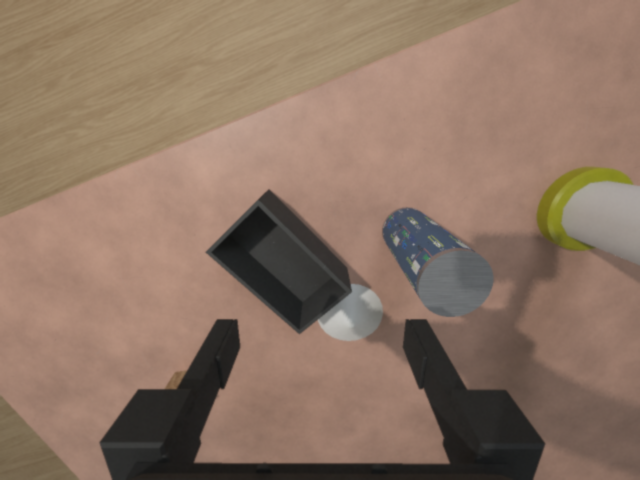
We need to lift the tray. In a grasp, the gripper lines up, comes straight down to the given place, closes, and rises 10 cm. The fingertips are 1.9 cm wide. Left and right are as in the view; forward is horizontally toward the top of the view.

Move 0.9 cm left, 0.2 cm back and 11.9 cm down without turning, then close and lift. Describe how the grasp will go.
The fingers miss it, and close on air.
